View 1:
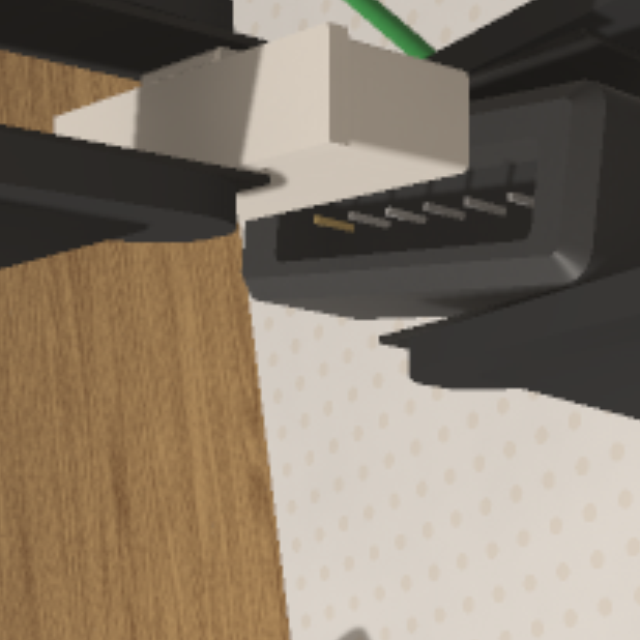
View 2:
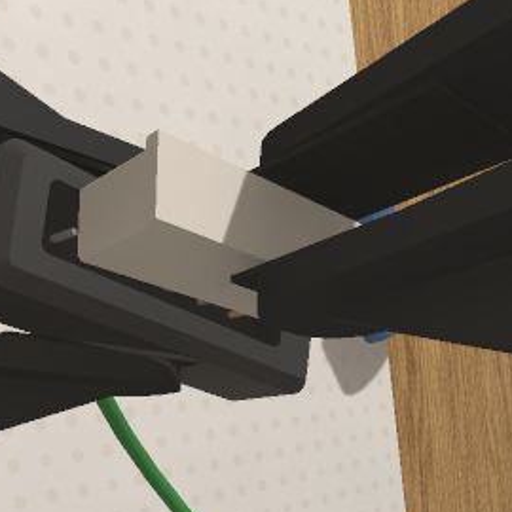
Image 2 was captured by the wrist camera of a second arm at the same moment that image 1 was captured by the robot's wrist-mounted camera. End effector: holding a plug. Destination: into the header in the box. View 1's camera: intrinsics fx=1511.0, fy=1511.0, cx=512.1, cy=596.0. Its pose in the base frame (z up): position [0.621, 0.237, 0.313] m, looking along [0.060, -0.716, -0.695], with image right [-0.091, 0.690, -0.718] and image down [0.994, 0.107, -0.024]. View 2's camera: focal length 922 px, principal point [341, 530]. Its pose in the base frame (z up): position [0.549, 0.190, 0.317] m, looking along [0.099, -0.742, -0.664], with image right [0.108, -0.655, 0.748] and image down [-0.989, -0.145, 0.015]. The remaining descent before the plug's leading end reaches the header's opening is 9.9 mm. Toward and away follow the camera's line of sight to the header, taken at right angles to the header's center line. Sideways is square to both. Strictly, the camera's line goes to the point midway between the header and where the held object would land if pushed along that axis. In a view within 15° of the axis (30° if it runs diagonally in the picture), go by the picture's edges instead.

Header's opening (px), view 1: [394, 205]
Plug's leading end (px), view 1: [323, 158]
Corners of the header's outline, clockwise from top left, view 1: [281, 177], [539, 136], [530, 239], [274, 262]
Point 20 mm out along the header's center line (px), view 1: [221, 160]
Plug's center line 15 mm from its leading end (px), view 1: [187, 130]
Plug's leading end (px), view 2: [217, 272]
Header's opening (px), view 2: [178, 272]
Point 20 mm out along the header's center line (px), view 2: [284, 244]
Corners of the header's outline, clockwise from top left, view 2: [51, 176], [286, 290], [279, 349], [40, 250]
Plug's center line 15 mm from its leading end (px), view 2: [300, 239]
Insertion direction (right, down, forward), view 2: [-0.75, -0.01, 0.66]
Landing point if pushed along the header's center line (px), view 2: [168, 285]
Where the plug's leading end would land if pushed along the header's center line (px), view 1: [405, 180]
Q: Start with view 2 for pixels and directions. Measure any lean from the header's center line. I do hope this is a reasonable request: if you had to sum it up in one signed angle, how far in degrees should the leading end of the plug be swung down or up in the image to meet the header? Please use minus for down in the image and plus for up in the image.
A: +5°
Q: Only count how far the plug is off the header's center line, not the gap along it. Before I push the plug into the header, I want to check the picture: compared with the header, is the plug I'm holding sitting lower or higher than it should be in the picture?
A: lower
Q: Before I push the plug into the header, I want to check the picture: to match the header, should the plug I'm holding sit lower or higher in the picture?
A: higher
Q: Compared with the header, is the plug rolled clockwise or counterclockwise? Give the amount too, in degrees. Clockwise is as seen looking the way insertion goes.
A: Counterclockwise, 4°
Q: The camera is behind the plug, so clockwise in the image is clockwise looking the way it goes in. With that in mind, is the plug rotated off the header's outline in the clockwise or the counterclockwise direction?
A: It's rotated off in the counterclockwise direction.
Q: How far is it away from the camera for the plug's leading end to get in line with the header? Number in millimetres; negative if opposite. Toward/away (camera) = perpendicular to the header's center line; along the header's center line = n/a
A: 2.4
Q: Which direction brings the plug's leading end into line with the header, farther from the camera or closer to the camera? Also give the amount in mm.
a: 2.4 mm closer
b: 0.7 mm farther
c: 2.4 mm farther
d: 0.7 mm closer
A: c
